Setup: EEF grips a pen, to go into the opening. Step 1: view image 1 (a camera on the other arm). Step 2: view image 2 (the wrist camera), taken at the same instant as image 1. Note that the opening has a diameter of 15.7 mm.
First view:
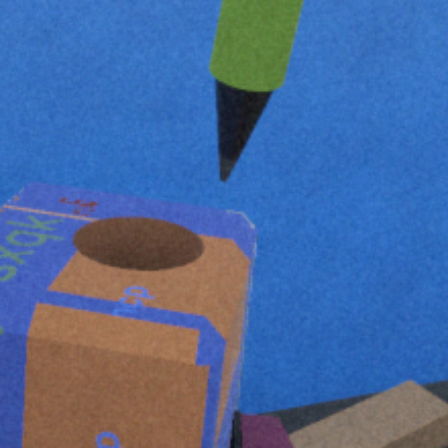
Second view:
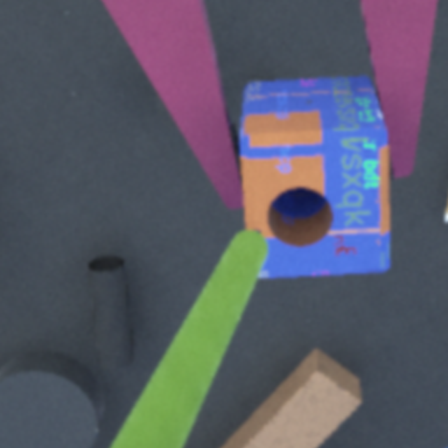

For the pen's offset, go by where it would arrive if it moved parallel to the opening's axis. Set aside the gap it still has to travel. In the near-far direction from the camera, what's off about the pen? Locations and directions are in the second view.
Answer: It's too near the camera.
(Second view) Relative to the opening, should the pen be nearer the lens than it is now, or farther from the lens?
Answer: Farther
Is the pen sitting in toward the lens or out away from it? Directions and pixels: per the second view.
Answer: in
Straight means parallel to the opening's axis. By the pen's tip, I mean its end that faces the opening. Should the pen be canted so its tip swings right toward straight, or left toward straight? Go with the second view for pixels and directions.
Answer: Left
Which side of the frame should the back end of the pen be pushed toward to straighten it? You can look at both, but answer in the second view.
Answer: Right
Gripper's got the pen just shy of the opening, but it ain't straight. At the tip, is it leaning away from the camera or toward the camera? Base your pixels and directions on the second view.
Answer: Away
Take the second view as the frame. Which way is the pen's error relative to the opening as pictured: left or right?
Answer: Left
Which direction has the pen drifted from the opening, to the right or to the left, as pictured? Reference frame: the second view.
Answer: It has drifted to the left.
